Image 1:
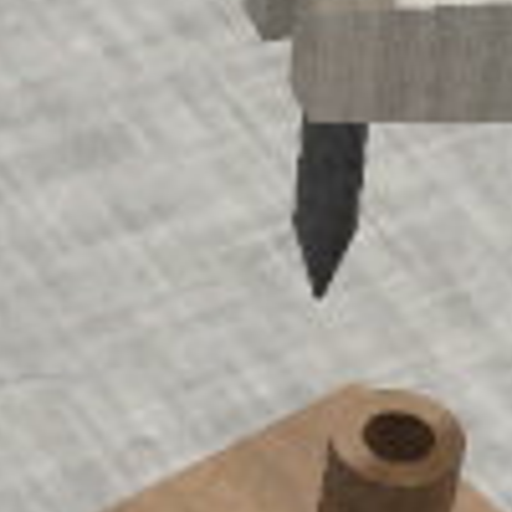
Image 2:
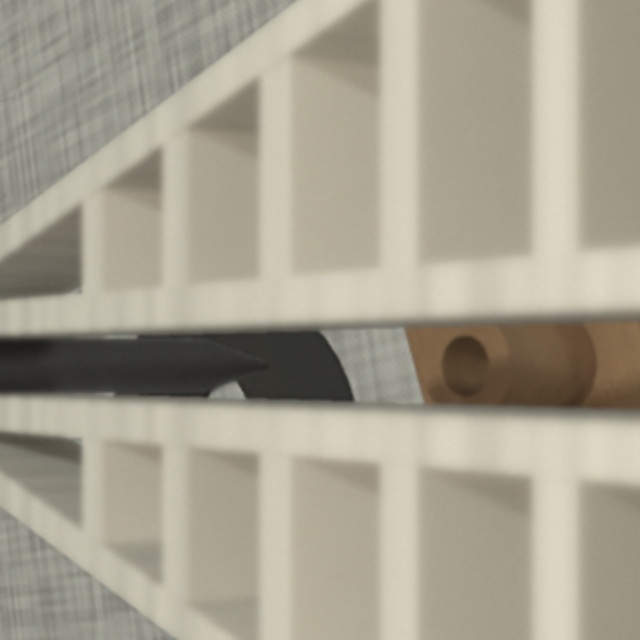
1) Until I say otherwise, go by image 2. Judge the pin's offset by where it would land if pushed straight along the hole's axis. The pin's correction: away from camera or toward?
Toward the camera.
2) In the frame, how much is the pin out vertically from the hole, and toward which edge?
0.6 mm, toward the top edge
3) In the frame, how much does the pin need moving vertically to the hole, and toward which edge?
0.6 mm, toward the bottom edge
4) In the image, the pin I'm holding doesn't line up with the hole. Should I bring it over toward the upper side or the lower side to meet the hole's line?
lower
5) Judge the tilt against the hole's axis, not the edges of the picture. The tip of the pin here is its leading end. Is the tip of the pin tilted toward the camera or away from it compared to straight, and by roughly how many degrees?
Toward the camera, 2.4°
